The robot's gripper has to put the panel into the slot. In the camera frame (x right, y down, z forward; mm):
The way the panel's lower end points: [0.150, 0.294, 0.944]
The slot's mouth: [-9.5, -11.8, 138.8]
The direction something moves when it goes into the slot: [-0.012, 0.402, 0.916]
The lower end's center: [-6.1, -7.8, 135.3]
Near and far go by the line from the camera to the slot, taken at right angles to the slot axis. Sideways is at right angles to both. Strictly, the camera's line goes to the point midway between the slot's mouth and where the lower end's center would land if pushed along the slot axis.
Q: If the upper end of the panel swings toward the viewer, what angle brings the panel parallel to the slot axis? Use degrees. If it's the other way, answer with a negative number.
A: -5
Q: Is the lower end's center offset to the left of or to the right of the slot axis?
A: right
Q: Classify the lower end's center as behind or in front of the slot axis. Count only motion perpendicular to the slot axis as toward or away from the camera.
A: in front
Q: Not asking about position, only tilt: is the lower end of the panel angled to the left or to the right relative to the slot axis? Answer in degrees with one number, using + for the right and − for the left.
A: +10
